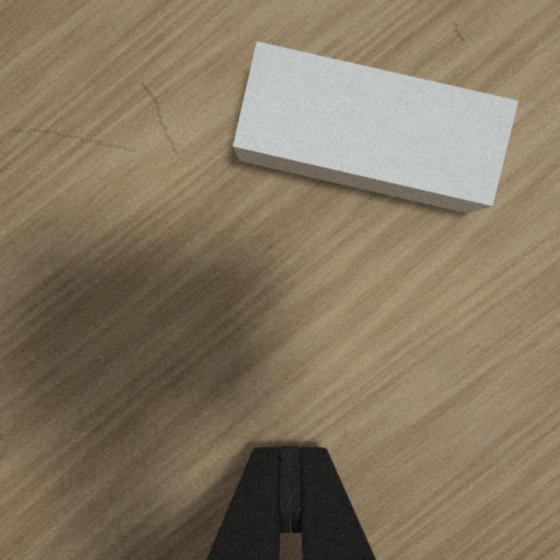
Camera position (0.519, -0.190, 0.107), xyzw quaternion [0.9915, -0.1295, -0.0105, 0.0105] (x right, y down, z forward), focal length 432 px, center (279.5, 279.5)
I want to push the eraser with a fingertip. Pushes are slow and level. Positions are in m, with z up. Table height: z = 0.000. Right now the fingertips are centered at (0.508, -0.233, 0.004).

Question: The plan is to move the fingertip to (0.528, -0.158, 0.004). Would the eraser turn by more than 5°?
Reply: Yes.
